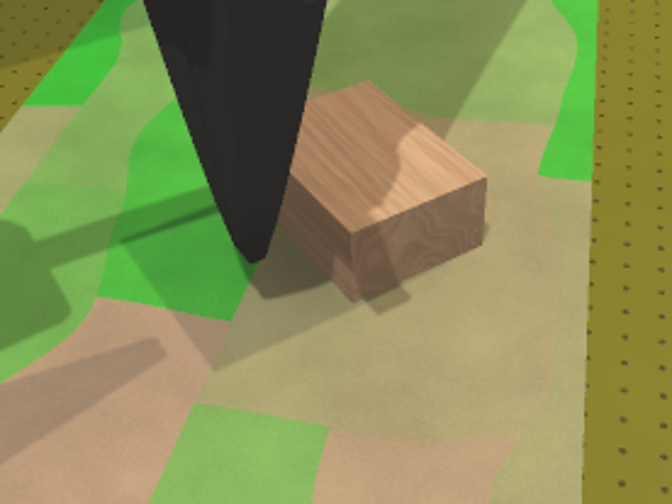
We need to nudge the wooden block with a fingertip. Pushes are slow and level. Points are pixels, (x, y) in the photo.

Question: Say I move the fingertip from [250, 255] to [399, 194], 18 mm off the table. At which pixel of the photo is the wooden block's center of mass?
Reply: [361, 184]

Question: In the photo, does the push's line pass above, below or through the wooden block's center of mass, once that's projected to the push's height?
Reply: Below it

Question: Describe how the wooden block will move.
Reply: It slides, and turns counterclockwise by about 30° (seen from above).
